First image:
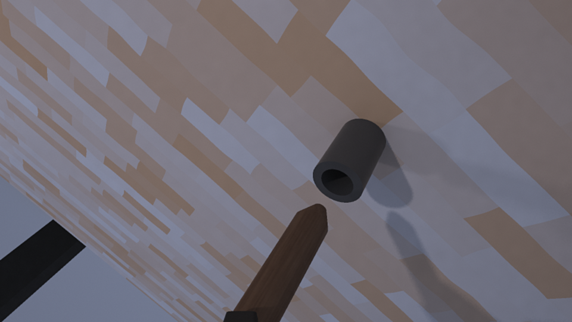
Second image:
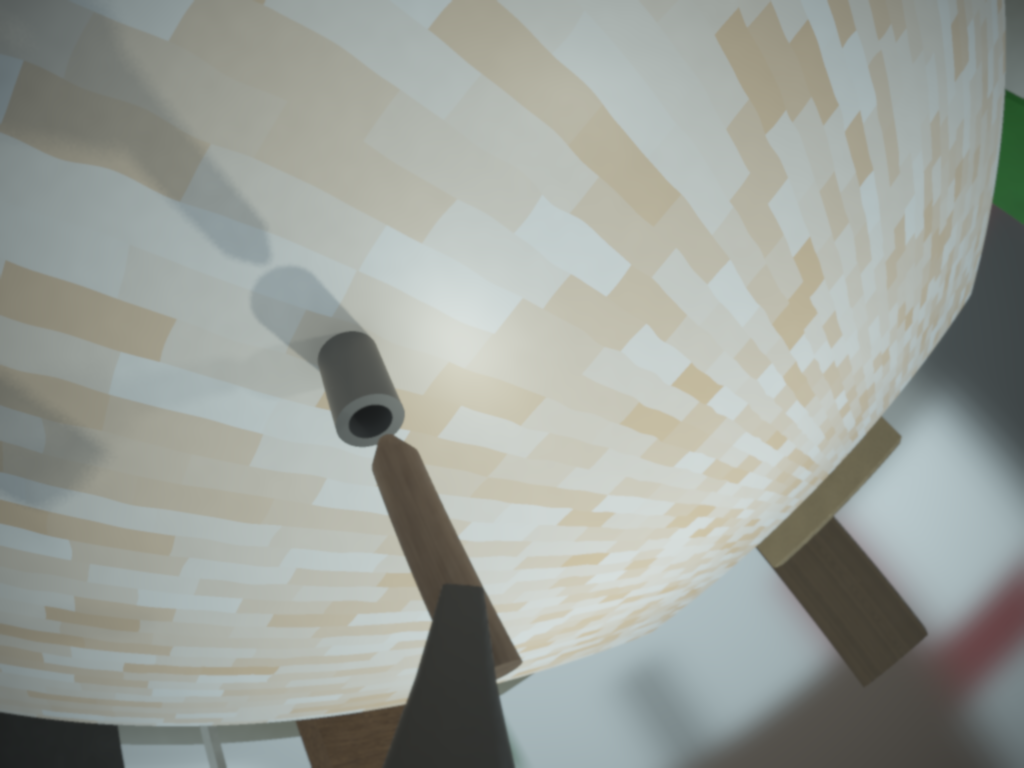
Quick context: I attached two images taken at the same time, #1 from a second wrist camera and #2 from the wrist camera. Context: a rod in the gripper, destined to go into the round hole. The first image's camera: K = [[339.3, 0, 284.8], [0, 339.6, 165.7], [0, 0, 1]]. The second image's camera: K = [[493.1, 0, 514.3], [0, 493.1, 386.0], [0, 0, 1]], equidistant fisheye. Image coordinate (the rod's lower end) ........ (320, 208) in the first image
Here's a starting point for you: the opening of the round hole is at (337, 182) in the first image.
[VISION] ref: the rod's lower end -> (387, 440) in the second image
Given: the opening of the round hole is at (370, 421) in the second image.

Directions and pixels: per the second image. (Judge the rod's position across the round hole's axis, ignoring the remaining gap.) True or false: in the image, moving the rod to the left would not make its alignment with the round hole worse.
True

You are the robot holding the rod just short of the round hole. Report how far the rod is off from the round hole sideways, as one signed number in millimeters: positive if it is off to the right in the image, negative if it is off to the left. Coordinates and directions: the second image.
+2.7 mm

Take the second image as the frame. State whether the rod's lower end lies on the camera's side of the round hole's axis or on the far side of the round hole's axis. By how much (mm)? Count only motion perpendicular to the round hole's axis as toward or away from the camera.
camera's side, 4.0 mm

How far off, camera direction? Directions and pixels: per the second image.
4.0 mm too close to the camera.

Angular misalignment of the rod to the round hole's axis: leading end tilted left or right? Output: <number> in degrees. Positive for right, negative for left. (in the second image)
0
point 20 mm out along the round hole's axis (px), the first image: (318, 214)
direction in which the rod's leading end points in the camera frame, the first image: [0.47, -0.60, 0.65]
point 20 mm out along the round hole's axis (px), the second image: (388, 468)
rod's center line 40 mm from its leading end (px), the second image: (434, 552)
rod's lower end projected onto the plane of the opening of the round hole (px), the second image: (375, 410)
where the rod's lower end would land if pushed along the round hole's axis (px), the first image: (332, 188)
